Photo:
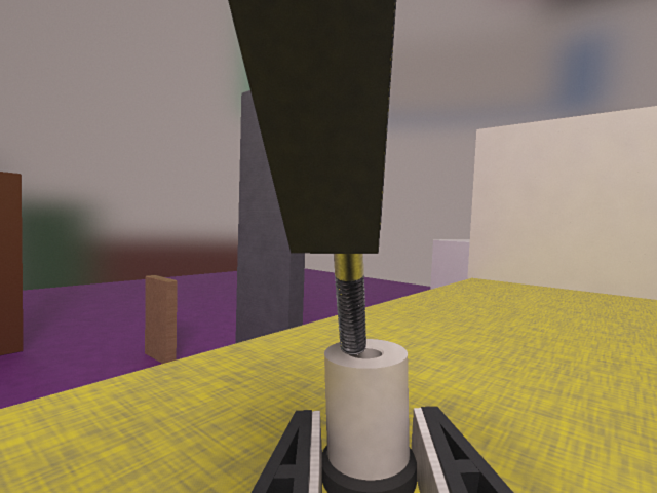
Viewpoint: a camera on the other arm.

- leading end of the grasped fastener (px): x=353, y=346
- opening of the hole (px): x=365, y=352
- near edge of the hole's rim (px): x=365, y=358
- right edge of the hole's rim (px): x=382, y=351
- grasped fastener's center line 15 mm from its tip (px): x=350, y=288
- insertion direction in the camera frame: [0.03, 1.00, 0.06]
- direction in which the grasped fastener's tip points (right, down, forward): [0.07, 0.91, 0.41]
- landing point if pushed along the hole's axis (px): x=353, y=351
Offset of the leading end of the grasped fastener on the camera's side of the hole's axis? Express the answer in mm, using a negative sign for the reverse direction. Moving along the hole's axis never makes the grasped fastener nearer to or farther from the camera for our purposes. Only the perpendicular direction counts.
0
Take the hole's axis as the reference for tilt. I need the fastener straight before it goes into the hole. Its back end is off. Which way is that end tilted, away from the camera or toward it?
Toward the camera.
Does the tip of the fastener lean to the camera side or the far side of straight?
It leans to the far side, by 21°.
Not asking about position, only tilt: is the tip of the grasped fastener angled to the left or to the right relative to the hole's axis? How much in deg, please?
1° right
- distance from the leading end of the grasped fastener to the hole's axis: 3 mm
